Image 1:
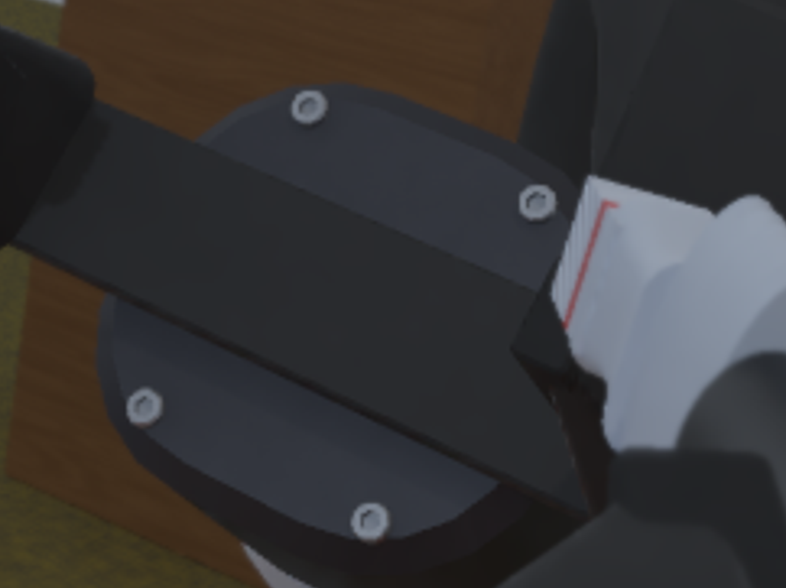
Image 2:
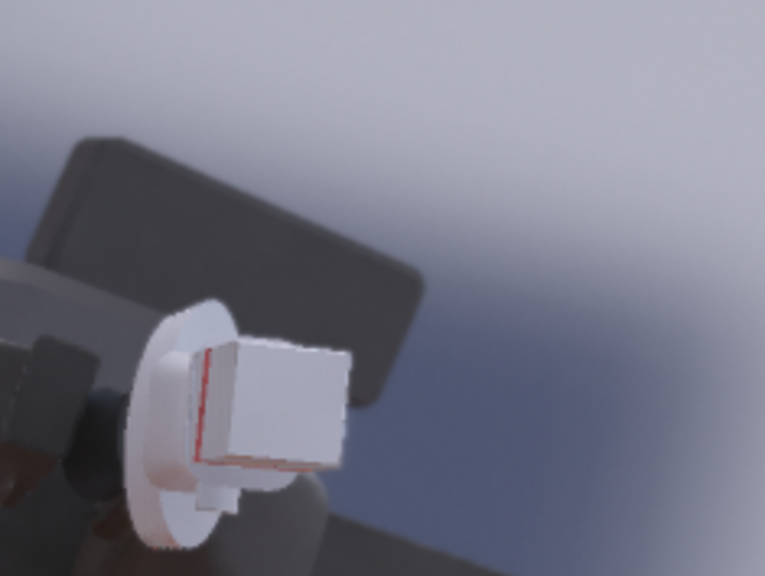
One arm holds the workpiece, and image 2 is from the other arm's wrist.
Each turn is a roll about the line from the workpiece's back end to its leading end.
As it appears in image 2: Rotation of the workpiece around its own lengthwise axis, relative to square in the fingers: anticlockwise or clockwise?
anticlockwise

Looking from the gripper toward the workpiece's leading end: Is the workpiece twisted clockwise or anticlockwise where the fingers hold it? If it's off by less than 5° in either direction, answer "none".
clockwise

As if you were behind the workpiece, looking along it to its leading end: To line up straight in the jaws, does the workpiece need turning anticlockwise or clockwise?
anticlockwise

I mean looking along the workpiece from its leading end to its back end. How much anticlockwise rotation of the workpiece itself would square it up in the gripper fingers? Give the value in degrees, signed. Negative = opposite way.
-15

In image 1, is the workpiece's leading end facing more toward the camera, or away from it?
away
